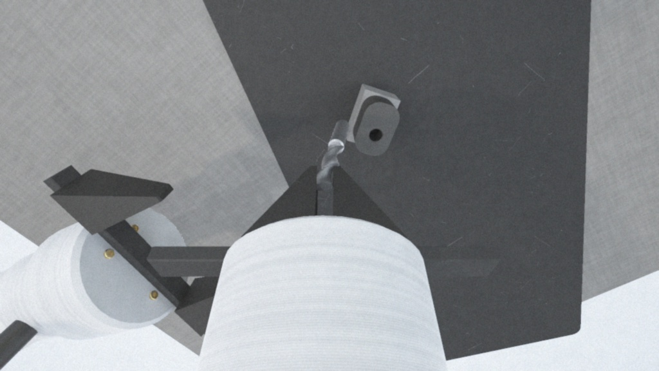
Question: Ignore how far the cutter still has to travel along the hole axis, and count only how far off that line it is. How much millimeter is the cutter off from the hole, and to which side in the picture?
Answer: 19.3 mm to the left
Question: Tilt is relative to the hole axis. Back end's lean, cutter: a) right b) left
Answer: b
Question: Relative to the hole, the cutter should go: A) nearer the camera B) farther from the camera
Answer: B
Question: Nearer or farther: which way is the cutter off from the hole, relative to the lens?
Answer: Nearer
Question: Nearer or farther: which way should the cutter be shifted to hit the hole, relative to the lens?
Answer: Farther
